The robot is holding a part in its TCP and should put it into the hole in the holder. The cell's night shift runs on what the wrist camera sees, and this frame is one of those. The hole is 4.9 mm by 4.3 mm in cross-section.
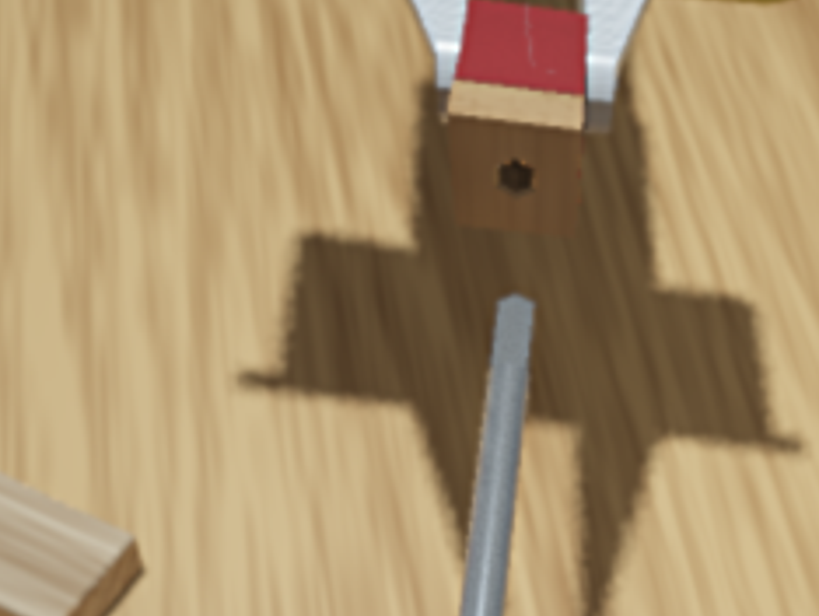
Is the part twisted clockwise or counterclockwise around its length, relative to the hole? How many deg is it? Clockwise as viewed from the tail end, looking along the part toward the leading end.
Hard to tell from this view: somewhere between 3° clockwise and 26° counterclockwise. I'd look again from closer, or from another side.

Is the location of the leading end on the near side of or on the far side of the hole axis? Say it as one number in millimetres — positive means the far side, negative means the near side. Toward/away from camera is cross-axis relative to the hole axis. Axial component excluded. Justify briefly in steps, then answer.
Leading end at [517, 307], hole at [515, 179]
Gap along the axis ≈ 25.5 mm
Pushed straight in, it lands at [533, 157]
Its miss has a component of 25.2 px to the near side
Scale that way ≈ 6.74 px/mm
Offset = 25.2 / 6.74 = 3.7 mm
=> -3.7

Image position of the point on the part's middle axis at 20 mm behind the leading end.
[500, 450]

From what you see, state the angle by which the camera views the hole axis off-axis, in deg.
39

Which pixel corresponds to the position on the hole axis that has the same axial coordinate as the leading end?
[497, 328]

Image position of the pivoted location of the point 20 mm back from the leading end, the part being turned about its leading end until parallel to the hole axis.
[502, 450]
